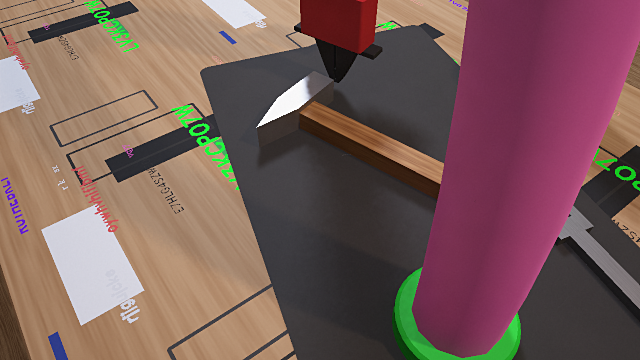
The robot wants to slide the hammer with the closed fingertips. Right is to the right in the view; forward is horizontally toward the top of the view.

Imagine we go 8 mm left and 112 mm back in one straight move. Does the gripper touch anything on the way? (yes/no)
yes
